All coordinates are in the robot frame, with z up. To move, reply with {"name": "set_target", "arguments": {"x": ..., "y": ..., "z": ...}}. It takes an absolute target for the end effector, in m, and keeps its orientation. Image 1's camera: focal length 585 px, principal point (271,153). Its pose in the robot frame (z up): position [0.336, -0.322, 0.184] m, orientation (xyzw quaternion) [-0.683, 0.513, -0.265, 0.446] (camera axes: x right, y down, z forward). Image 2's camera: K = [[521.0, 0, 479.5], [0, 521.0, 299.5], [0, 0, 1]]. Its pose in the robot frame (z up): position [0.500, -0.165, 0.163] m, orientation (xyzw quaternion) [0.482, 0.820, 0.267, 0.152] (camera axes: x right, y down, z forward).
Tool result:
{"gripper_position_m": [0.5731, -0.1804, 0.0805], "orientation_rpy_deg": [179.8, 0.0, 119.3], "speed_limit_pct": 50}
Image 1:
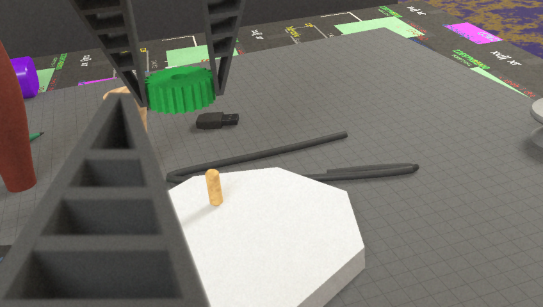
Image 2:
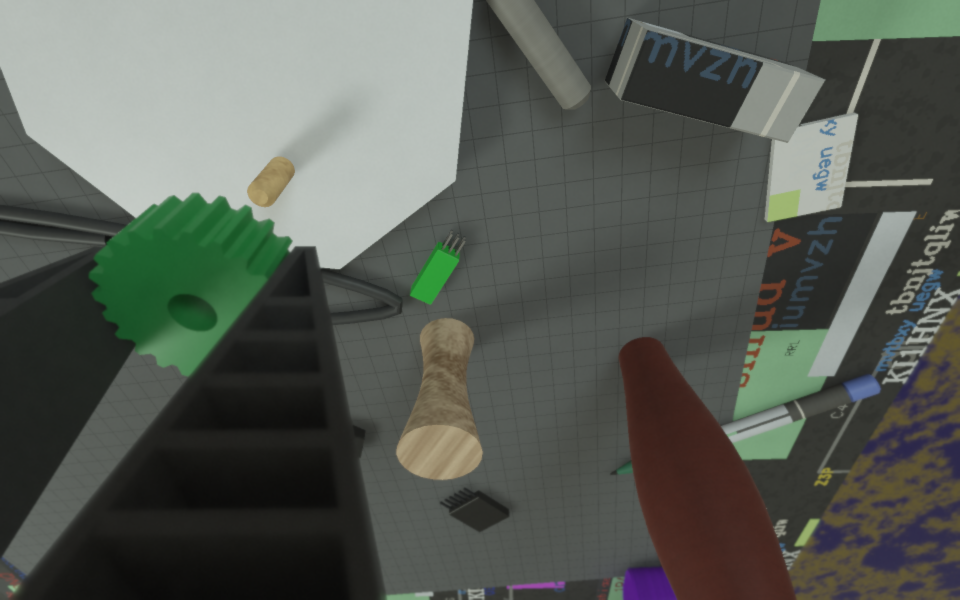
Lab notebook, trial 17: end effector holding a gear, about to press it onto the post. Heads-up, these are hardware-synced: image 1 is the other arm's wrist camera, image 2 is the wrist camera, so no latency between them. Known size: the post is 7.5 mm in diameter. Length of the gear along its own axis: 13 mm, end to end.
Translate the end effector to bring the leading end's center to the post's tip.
{"name": "set_target", "arguments": {"x": 0.5809, "y": -0.1859, "z": 0.0370}}
